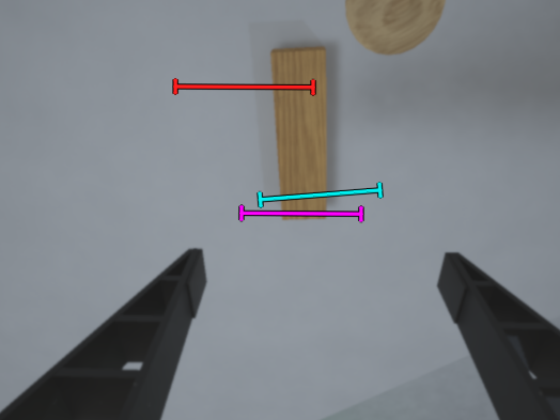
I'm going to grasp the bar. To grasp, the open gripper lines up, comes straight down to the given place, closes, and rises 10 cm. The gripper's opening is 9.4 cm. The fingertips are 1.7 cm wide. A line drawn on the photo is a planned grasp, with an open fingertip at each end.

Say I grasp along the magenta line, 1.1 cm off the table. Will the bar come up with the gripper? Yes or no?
Yes
